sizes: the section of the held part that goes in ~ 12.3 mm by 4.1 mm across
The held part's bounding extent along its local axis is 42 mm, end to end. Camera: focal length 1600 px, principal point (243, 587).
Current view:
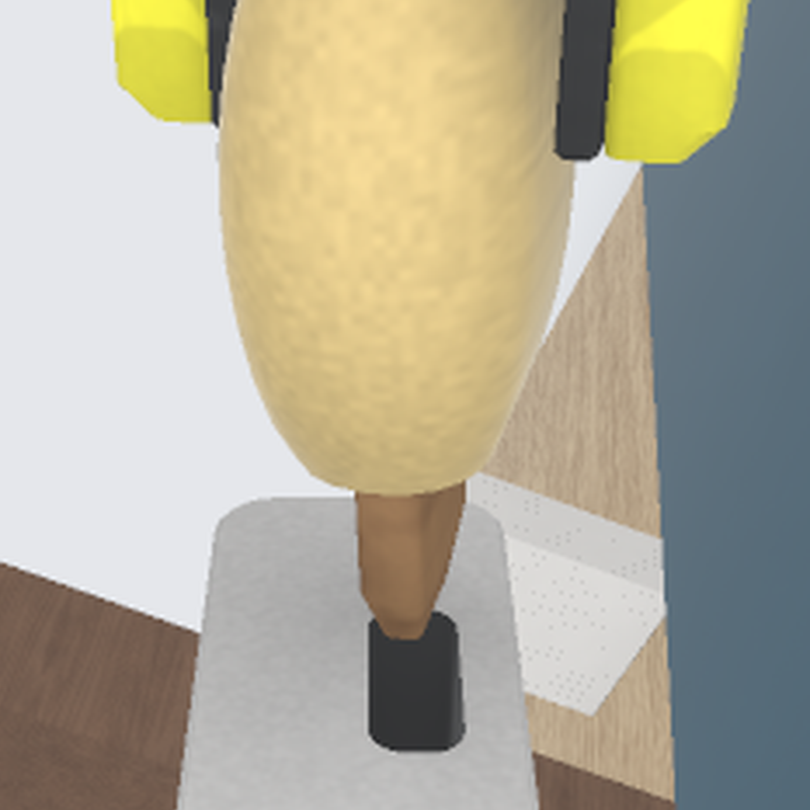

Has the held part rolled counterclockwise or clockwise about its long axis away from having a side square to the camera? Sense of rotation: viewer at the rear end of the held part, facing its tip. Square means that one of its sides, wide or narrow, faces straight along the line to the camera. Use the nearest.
Clockwise
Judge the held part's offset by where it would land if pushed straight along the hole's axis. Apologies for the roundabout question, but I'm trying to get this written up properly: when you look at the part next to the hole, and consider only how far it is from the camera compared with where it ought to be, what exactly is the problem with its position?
It's too far from the camera
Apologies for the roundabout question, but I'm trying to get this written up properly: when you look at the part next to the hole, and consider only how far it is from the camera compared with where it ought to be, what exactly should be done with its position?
Move it closer to the camera
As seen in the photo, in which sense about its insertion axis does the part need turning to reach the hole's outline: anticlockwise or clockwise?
anticlockwise
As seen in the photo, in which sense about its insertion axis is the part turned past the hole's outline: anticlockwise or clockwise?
clockwise
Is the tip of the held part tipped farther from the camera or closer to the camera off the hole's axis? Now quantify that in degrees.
Farther, 1°
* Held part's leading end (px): (415, 601)
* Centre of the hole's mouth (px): (414, 676)
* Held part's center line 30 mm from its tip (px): (404, 155)
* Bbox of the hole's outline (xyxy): [367, 609, 467, 753]
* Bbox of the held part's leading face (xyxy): [383, 565, 446, 639]
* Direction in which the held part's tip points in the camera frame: [0.08, 0.80, 0.60]
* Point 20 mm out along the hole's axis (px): (423, 392)
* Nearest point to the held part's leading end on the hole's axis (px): (415, 658)
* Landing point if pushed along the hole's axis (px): (415, 619)
